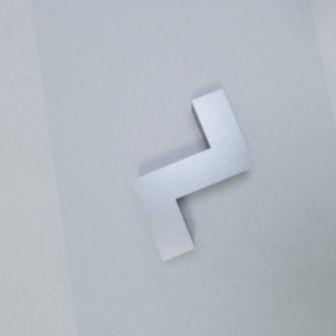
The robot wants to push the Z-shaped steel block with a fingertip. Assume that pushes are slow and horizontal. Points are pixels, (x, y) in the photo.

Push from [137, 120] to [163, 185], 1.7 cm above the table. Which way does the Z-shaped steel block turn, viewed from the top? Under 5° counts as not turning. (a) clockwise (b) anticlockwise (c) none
b
